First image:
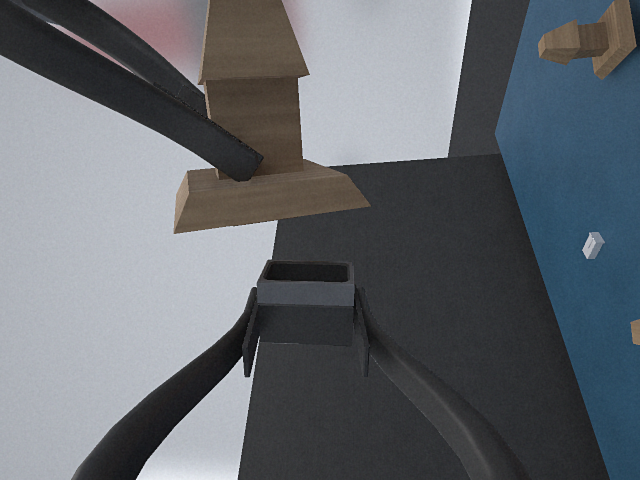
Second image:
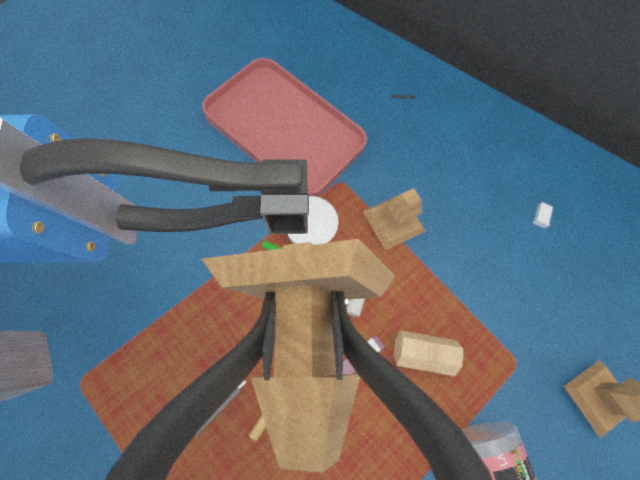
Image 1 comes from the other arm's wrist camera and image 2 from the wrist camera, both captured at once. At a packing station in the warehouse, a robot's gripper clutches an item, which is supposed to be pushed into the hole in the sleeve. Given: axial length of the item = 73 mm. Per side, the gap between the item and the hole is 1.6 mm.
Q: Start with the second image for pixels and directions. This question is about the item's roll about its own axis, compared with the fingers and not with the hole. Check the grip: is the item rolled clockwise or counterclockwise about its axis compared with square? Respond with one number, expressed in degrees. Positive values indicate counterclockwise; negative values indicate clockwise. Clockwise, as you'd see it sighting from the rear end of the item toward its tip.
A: 22
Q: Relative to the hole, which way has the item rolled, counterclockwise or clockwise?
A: Counterclockwise
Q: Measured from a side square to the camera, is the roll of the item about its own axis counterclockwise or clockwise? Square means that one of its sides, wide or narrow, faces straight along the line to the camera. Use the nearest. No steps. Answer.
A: Counterclockwise
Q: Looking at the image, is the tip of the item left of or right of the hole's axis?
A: Right
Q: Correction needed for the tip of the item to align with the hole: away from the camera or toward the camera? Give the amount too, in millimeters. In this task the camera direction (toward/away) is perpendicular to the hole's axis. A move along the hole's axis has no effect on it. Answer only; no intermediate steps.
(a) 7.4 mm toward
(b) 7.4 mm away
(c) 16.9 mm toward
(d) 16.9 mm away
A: d
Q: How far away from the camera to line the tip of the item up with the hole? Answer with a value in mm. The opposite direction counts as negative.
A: 16.9
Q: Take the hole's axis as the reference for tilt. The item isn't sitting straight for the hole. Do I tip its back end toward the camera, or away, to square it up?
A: Away
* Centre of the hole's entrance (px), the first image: (307, 270)
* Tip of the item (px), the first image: (263, 217)
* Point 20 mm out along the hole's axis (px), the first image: (307, 215)
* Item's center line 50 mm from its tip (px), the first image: (248, 65)
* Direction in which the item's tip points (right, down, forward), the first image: [0.05, 0.94, 0.33]
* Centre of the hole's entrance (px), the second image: (286, 224)
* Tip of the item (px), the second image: (308, 251)
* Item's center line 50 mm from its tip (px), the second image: (309, 388)
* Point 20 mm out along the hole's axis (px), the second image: (285, 269)
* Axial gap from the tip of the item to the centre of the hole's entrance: 15.8 mm
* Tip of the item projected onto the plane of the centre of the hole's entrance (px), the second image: (308, 212)
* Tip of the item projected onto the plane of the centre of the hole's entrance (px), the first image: (265, 258)
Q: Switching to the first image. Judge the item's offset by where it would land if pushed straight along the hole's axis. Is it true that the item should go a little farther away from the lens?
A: No
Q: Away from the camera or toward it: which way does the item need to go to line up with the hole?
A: toward
